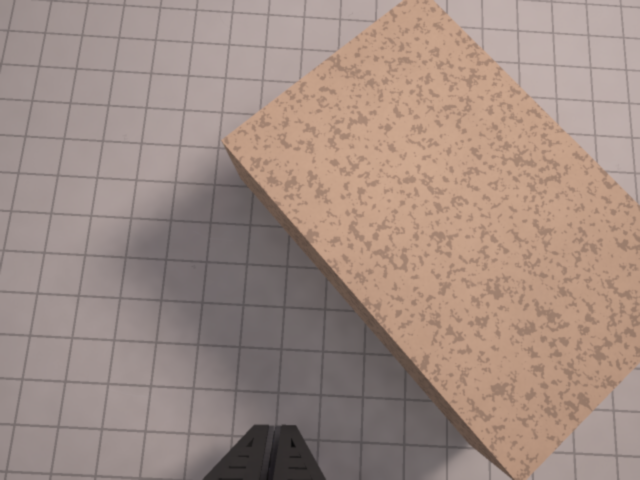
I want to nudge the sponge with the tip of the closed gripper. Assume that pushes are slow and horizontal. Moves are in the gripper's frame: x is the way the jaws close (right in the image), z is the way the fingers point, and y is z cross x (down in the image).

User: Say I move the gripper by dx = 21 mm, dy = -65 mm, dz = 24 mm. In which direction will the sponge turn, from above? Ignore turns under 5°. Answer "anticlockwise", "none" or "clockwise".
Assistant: clockwise
